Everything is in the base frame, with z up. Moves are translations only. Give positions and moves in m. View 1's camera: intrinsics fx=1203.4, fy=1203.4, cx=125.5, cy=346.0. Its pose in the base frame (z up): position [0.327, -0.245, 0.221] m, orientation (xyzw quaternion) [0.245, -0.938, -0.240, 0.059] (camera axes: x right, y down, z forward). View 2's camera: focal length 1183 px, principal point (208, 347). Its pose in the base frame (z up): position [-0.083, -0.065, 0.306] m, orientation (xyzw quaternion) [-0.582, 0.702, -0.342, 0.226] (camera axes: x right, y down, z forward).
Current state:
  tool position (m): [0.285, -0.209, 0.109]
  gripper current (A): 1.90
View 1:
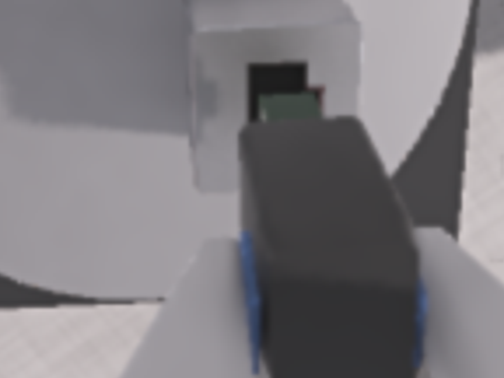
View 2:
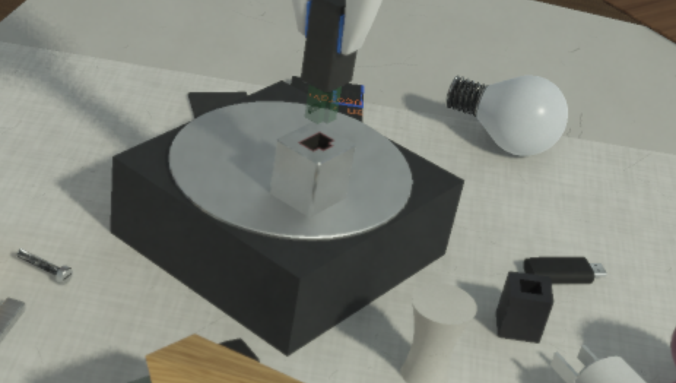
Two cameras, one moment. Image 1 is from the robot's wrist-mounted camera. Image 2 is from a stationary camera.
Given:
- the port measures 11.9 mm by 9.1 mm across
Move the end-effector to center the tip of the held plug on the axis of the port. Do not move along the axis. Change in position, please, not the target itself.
[0.000, 0.000, 0.000]
